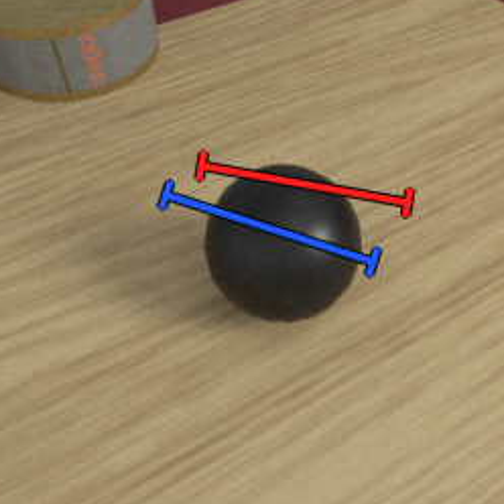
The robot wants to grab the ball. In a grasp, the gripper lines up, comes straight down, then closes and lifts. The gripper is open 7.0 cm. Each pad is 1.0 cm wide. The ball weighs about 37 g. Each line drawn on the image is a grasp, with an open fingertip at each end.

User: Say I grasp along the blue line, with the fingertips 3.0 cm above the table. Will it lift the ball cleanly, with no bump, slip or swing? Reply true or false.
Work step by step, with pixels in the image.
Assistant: Open fingertips: (165, 194) and (373, 262)
Way in: clear.
The fingers overlap it by 1.9 cm from their tips.
Width at the pads: 4.6 cm
Once gripped, the pads press on it about 10° from head-on.
Weight: about 37 g
Center of mass: (283, 244), 0.1 cm horizontally from the middle of where it's gripped
The pads can hold that.
Answer: true
